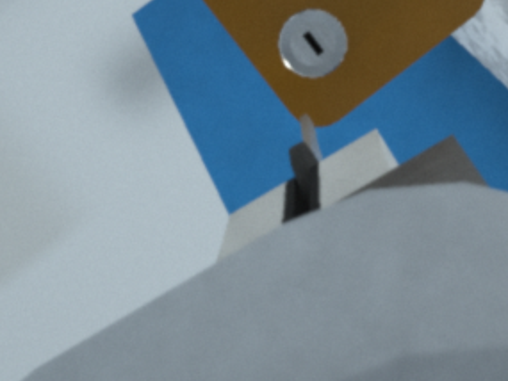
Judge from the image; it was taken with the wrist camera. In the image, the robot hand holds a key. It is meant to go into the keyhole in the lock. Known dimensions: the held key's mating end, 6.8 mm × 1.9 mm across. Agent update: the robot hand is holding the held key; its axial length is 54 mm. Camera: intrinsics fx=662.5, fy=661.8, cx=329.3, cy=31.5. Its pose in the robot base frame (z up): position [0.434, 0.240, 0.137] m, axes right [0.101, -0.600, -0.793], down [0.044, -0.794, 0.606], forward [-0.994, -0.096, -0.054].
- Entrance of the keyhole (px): (313, 43)
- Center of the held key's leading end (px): (308, 122)
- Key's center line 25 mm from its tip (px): (315, 158)
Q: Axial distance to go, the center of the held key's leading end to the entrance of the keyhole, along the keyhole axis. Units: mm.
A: Hard to tell when looking along the axis: about 6 to 25 mm. A look from the side would settle it.
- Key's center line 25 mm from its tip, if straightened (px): (316, 142)
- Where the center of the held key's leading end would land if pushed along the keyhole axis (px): (305, 115)
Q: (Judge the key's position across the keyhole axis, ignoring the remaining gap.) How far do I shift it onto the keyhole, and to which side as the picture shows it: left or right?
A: 2 mm to the right
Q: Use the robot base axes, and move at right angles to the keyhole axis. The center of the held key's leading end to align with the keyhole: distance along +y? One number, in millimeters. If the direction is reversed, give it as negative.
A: +15
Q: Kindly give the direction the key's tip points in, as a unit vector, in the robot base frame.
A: [-0.99, 0.11, -0.10]
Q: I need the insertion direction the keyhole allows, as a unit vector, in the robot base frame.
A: [-1.00, 0.00, 0.00]
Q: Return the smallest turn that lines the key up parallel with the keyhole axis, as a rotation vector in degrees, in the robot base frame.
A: [0, 6, 7]
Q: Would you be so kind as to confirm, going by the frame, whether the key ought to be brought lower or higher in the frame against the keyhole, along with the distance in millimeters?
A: Higher, 20 mm
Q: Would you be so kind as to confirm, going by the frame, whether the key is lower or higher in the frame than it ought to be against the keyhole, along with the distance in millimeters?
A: Lower, 20 mm
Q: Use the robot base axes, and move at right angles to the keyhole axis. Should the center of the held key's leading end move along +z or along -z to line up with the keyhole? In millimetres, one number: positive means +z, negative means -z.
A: -14
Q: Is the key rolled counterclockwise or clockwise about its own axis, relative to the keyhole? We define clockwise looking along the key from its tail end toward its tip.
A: Clockwise
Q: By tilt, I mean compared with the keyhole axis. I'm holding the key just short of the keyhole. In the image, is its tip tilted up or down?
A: Up
